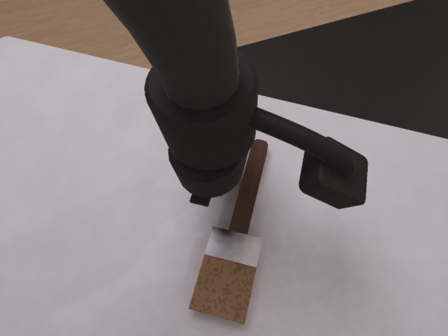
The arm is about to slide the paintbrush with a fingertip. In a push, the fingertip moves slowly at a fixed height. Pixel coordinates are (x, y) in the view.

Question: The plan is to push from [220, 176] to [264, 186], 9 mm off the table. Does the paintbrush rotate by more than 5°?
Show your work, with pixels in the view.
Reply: In the view, it goes mostly right.
The center of mass is at [237, 235].
The push's line passes above the center of mass.
Pushing right, above the center of mass, turns it clockwise.
Answer: Yes
